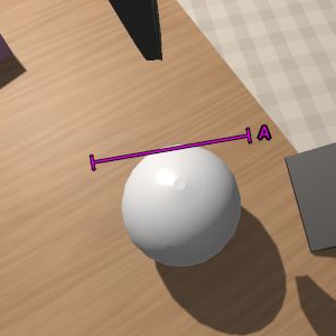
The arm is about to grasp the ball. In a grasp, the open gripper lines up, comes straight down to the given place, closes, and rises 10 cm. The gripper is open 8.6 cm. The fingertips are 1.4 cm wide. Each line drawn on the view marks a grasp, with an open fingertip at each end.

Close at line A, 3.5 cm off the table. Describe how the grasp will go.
It slips out as the fingers close.
